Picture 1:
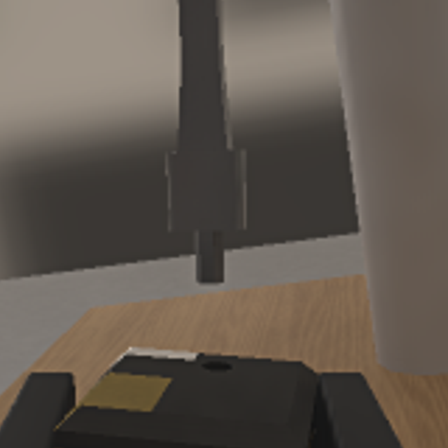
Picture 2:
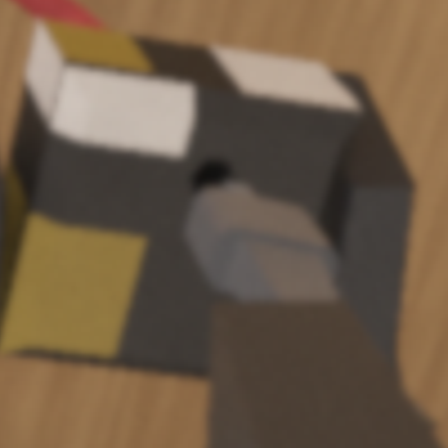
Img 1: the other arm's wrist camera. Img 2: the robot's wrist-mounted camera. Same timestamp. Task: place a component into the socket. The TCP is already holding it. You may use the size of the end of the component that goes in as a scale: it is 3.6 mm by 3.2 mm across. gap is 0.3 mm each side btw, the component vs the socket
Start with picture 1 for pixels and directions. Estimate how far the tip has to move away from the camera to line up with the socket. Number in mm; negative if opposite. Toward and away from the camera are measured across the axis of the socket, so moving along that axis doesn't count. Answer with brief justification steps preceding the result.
Picture 1: tip at (210, 282), socket at (217, 366)
Picture 2: tip at (231, 201), socket at (213, 179)
Let g be the gap along the axis, d the offset away from picture 1's camera, and s the offset to the right in picture 1
s ≈ -1.3 mm
In picture 1 it looks 10.5 mm out along the axis: 0.95 g + 0.31 d = 10.5
In picture 2 it looks 2.3 mm out along the axis: 0.44 g - 0.72 d + 0.54 s = 2.3
Solving: g = 10.3 mm, d = 2.2 mm
Final answer: -2.2
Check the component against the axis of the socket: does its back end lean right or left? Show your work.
Tip at (210, 282)
30 mm back along its center line: (201, 40)
If it were straight, that would be at (219, 38)
The difference has a component of 18.1 px left
At about 8.26 px/mm, that's 18.1 / 8.26 = 2.2 mm
Its back end leans asin(2.2 / 30) = 4° that way, so its tip points right
Final answer: Left
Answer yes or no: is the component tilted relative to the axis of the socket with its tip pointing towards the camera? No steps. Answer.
Yes
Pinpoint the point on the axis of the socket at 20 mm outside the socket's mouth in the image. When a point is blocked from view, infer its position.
(223, 209)
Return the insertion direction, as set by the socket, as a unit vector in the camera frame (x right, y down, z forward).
[-0.03, 0.98, 0.22]
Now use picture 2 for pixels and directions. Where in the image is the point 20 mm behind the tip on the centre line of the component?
(282, 284)
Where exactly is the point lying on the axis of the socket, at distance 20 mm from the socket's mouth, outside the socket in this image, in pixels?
(274, 273)
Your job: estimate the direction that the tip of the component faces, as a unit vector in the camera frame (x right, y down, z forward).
[-0.02, -0.43, 0.90]
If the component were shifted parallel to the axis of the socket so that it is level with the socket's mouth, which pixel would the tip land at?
(201, 156)
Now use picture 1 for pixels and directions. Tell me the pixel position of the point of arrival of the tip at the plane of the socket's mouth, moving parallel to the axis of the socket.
(207, 360)
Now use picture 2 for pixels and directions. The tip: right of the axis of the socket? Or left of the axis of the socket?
Left
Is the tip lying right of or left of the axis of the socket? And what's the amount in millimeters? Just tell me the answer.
Left, 1.2 mm
